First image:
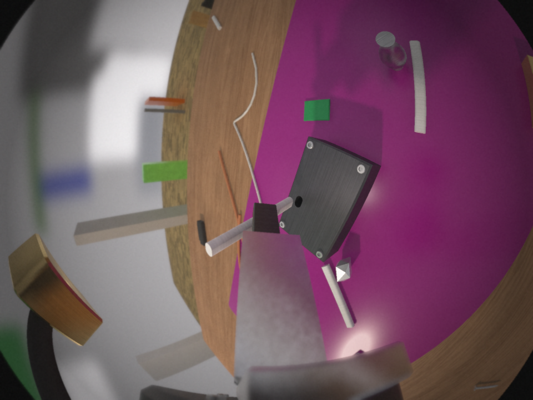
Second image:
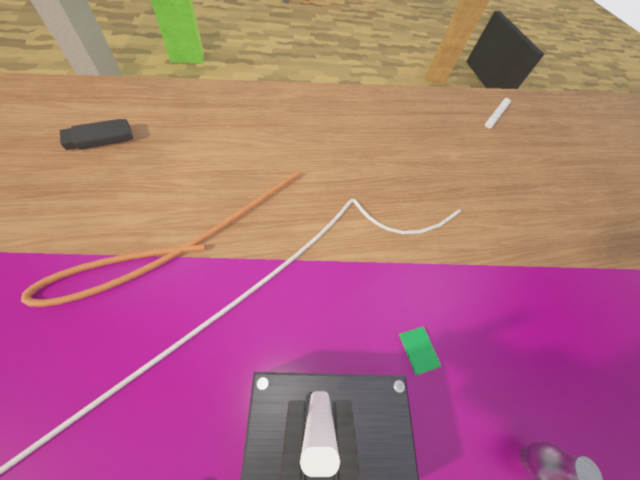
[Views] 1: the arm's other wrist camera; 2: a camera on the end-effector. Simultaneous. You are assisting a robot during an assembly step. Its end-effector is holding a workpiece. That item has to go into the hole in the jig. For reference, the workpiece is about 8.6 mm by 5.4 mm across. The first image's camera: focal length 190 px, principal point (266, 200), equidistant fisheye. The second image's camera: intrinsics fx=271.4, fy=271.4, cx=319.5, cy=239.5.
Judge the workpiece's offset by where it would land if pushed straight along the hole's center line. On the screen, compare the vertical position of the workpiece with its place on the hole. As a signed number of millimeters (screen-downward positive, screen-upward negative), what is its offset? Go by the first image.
-1.3 mm

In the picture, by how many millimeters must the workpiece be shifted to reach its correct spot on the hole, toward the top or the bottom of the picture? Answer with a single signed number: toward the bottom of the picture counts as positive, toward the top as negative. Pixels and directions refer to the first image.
+1.3 mm

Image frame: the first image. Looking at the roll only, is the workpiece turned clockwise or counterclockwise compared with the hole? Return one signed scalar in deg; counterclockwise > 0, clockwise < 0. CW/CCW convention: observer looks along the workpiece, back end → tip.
1

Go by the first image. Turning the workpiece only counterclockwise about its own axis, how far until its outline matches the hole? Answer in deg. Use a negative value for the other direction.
-1

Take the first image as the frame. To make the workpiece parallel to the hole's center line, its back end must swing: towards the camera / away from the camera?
away

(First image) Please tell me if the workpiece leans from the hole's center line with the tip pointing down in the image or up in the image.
up

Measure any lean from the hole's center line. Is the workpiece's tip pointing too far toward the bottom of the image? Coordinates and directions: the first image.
No
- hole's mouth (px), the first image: (298, 201)
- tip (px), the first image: (289, 202)
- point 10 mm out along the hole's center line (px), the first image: (290, 203)
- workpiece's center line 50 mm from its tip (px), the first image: (241, 230)
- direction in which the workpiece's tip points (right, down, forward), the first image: [0.64, -0.32, 0.70]
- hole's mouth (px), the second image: (315, 399)
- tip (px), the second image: (319, 397)
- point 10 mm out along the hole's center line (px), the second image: (317, 399)
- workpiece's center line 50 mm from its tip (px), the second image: (319, 429)
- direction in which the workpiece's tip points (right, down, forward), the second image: [0.00, 0.35, 0.94]
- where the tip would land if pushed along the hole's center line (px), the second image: (317, 397)
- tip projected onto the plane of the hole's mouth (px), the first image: (298, 200)
